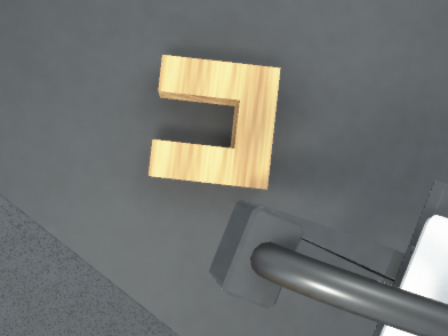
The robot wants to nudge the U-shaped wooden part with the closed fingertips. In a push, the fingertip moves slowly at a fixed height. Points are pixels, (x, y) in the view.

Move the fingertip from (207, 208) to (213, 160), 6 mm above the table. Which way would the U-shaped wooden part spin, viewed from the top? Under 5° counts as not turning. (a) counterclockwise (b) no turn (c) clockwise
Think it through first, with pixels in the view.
In the view, it goes mostly up.
The center of mass is at (219, 124).
The push's line passes through the center of mass.
Pushing up, through the center of mass, slides it with almost no turn.
Answer: b
